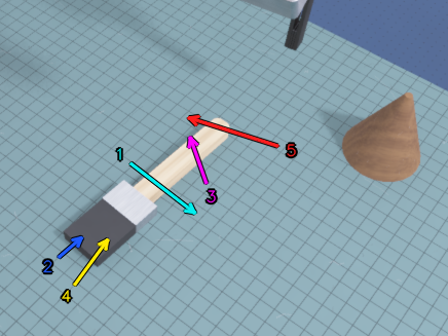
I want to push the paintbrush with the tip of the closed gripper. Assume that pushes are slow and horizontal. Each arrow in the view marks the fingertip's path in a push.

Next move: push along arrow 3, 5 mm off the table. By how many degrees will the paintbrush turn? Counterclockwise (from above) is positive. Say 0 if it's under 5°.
14
